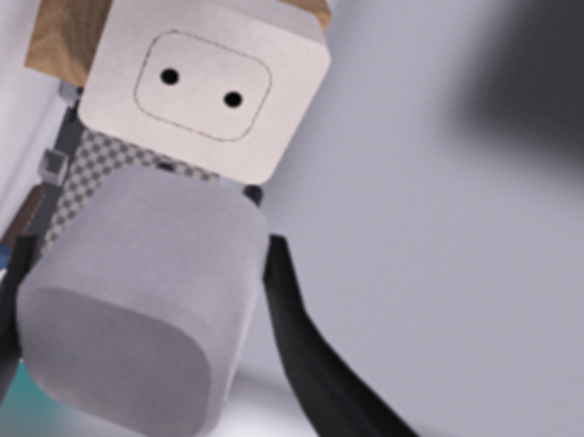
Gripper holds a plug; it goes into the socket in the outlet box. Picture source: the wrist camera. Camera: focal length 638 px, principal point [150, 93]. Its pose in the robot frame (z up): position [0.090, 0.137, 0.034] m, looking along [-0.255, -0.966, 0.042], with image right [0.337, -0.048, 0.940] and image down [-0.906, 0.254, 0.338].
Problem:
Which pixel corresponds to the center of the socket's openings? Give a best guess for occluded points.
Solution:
[201, 88]
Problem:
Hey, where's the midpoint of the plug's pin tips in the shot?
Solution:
[208, 180]
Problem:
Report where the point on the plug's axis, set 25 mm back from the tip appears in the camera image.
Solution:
[170, 252]
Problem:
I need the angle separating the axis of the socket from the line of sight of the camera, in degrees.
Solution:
27°
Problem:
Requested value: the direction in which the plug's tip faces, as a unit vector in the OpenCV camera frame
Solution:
[0.34, -0.38, 0.86]
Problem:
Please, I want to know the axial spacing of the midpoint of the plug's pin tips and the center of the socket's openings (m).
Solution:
0.0505 m
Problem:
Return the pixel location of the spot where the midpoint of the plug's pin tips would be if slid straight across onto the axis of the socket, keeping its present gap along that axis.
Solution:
[188, 195]
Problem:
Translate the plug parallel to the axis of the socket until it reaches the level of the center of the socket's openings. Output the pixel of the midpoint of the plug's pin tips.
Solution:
[216, 75]
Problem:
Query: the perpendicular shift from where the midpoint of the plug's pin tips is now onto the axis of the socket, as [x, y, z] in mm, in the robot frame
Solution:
[-5.2, -1.2, -2.5]
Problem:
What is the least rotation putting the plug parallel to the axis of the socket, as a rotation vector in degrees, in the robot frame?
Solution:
[13, 3, -1]
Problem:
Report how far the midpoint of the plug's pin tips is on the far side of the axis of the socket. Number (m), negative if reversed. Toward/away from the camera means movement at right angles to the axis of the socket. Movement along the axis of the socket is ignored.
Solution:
-0.0045
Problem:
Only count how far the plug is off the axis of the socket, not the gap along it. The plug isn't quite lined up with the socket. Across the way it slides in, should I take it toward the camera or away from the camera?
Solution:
away
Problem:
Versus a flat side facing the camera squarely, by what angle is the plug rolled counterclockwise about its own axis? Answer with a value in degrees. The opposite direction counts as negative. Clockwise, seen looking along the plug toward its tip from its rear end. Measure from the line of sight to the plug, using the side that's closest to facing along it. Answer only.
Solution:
17
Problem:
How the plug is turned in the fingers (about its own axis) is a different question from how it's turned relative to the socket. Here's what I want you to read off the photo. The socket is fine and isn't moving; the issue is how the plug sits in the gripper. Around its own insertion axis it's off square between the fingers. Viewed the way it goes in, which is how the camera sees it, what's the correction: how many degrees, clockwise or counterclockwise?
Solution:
4 degrees counterclockwise
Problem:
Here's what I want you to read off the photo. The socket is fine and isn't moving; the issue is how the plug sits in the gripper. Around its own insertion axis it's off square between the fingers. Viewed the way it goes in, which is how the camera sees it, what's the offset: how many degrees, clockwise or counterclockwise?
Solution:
4 degrees clockwise
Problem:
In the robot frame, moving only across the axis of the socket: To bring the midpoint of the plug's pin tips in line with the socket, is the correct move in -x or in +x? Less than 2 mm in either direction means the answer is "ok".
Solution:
-x
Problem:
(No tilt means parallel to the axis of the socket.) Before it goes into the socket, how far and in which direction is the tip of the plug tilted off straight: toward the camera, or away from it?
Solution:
3° away from the camera
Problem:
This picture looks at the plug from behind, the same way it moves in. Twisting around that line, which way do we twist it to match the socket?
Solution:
Clockwise.
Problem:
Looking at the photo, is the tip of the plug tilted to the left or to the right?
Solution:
To the right.
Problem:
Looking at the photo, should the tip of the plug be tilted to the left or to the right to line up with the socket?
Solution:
To the left.
